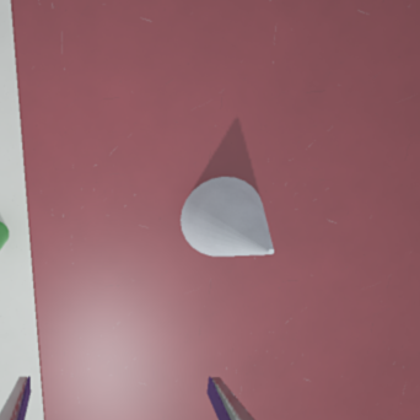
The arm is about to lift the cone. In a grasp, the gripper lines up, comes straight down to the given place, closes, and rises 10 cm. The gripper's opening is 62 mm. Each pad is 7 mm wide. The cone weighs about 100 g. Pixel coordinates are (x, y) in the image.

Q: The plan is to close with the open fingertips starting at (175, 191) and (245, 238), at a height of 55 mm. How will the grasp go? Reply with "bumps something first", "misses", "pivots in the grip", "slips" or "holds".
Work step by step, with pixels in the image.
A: Way in: a finger hits the cone at (268, 251).
Answer: bumps something first
